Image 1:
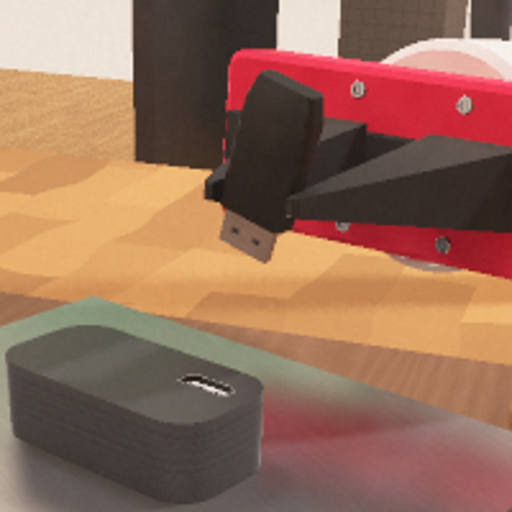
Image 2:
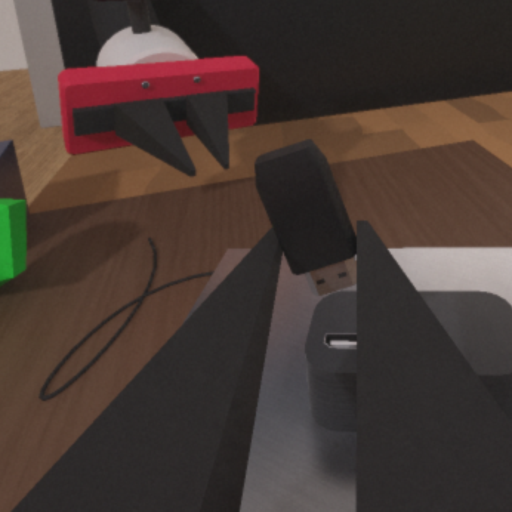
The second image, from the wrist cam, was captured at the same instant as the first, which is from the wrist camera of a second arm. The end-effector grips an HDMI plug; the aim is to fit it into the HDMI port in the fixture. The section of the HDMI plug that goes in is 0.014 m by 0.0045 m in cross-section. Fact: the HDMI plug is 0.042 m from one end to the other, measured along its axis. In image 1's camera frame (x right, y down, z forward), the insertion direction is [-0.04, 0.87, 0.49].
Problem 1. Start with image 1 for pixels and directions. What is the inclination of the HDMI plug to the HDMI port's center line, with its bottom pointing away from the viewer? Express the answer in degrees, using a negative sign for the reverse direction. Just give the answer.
+10
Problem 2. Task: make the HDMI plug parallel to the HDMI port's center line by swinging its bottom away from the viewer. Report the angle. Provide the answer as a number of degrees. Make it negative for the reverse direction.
-10
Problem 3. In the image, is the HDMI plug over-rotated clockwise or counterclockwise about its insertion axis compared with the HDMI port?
counterclockwise
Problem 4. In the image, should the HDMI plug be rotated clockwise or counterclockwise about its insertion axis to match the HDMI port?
clockwise
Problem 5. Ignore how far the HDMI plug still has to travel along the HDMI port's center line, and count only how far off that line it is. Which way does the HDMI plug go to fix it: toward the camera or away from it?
Toward the camera, 11.7 mm.
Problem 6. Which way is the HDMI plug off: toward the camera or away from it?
Away from the camera, 11.7 mm.
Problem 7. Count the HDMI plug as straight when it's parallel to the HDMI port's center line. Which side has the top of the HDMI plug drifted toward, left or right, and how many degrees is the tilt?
Right, 13°
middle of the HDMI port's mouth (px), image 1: (208,384)
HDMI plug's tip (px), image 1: (246,249)
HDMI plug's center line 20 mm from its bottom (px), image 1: (267,174)
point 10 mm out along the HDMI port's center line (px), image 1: (208,347)
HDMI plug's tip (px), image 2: (337,286)
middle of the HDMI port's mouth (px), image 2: (347,340)
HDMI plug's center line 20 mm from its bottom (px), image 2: (312,223)
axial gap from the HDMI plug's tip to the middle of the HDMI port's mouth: 31.3 mm
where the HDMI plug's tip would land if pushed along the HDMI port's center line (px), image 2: (344,380)
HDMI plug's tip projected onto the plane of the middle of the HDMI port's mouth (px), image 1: (242,367)
